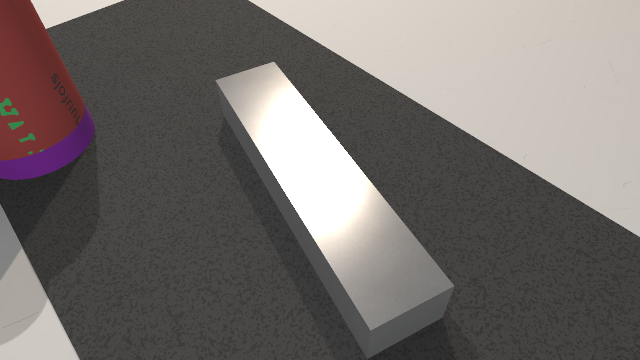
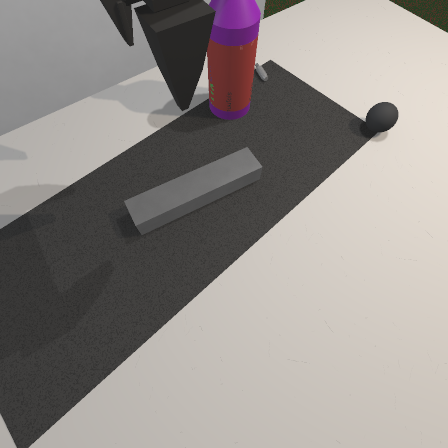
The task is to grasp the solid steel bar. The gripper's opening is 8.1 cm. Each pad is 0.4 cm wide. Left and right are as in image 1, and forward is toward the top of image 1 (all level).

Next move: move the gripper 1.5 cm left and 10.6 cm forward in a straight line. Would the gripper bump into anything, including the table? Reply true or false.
false
